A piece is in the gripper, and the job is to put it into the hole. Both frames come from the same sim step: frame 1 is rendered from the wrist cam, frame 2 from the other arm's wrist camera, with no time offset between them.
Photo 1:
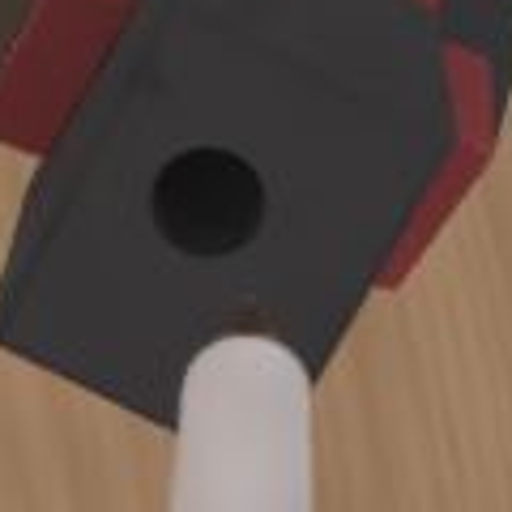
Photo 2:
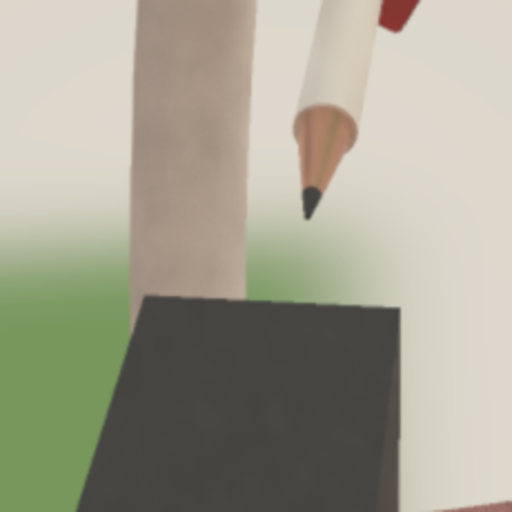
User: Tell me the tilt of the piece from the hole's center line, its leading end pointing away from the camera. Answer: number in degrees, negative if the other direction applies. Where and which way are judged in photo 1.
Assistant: 0.0

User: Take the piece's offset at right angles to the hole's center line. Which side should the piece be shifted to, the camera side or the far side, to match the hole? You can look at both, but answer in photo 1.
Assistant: The far side, 2.1 mm.

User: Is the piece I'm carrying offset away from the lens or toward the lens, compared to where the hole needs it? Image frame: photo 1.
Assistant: It's offset toward the lens.
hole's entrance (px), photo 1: (208, 202)
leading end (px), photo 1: (251, 298)
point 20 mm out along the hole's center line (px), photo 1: (199, 287)
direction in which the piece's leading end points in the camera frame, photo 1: [-0.01, -0.36, 0.93]
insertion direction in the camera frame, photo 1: [-0.01, -0.36, 0.93]
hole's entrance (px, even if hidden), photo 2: (301, 393)
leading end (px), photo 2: (307, 217)
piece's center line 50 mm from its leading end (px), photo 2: (350, 8)
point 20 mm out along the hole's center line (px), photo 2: (323, 277)
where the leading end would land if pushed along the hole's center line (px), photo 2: (275, 369)
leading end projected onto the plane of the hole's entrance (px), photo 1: (256, 182)
